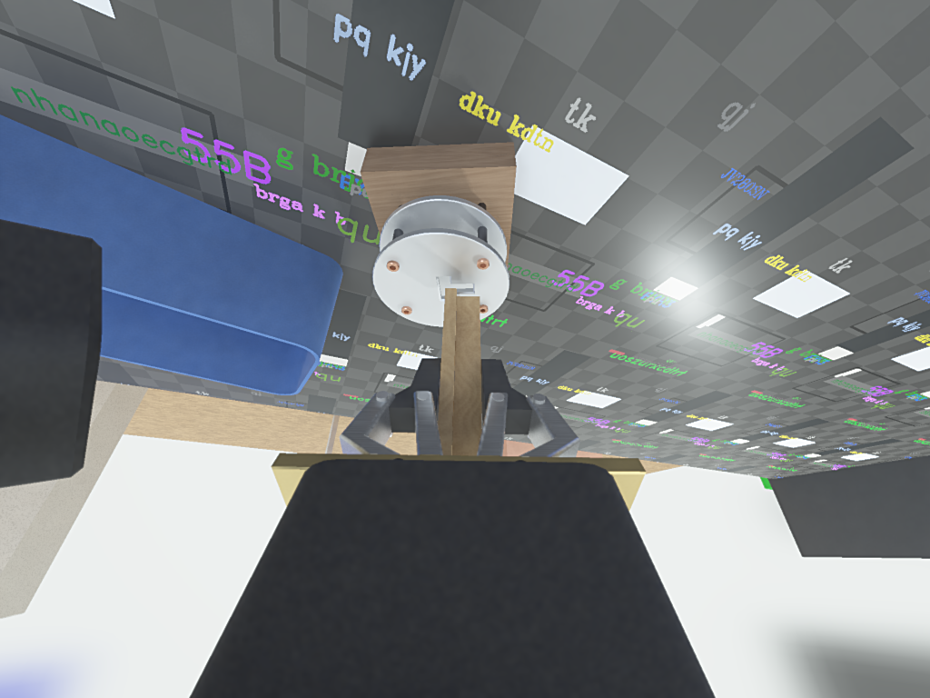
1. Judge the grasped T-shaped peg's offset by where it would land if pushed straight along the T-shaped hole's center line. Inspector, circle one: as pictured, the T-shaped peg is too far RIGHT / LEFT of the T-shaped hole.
Right
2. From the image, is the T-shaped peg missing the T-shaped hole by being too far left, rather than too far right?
No
